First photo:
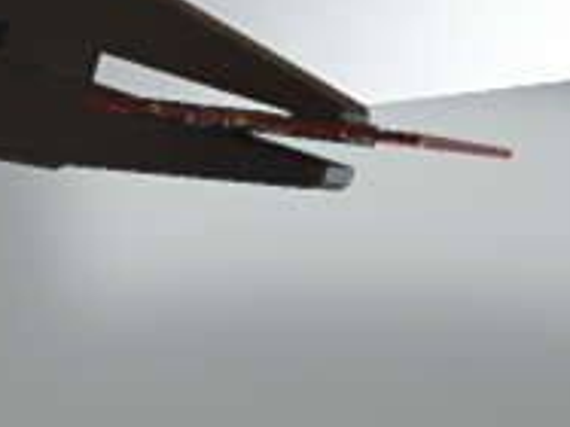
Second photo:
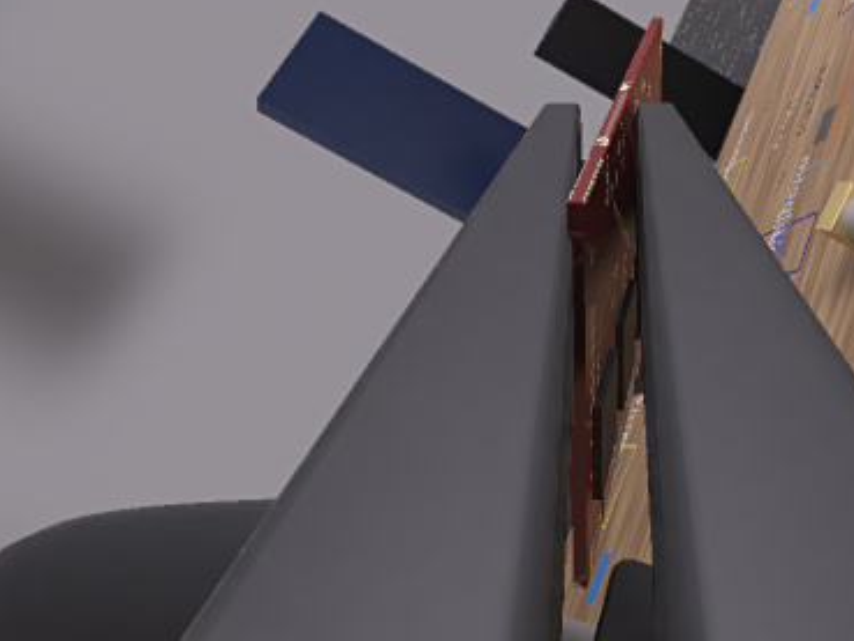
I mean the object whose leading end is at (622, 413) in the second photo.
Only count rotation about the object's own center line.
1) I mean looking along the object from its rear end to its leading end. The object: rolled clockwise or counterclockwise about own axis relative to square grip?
Clockwise
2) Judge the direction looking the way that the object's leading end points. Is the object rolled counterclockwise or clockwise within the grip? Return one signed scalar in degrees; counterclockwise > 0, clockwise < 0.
-10
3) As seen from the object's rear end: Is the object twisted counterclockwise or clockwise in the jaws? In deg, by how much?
Clockwise, 10 deg
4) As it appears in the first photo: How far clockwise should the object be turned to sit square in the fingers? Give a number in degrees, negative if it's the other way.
10
